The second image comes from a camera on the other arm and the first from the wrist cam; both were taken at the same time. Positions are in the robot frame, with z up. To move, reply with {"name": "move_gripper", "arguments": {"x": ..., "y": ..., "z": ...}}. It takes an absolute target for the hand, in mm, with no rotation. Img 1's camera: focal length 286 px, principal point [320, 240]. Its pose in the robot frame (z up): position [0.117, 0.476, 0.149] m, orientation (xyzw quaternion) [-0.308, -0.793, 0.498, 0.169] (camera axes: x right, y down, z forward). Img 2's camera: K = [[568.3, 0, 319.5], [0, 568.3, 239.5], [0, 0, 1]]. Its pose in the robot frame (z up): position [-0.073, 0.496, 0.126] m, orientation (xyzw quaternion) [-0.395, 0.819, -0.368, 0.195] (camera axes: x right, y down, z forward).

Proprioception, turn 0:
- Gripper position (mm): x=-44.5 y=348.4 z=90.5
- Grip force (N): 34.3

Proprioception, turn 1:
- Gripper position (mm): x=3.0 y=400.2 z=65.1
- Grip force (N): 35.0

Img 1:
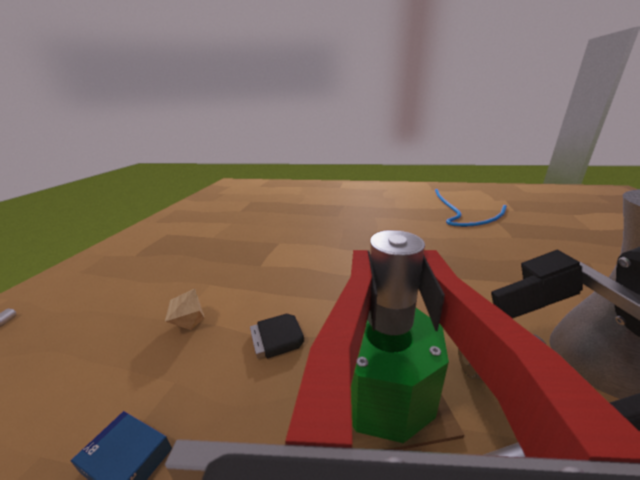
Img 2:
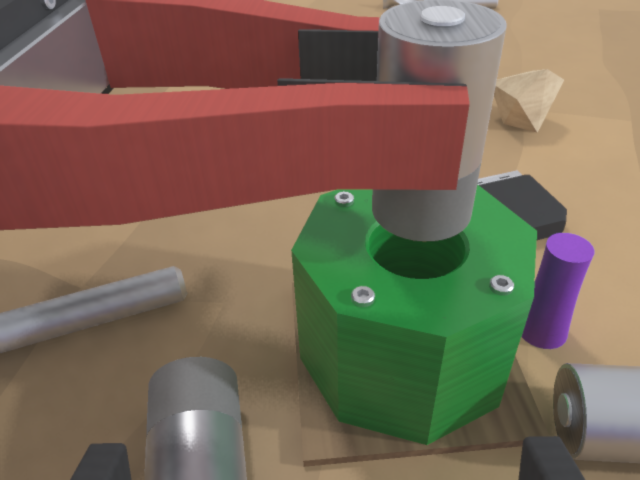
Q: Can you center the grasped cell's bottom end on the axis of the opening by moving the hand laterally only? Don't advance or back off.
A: {"name": "move_gripper", "arguments": {"x": 3.0, "y": 400.5, "z": 65.1}}

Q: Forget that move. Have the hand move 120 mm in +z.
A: {"name": "move_gripper", "arguments": {"x": 3.0, "y": 400.2, "z": 185.1}}
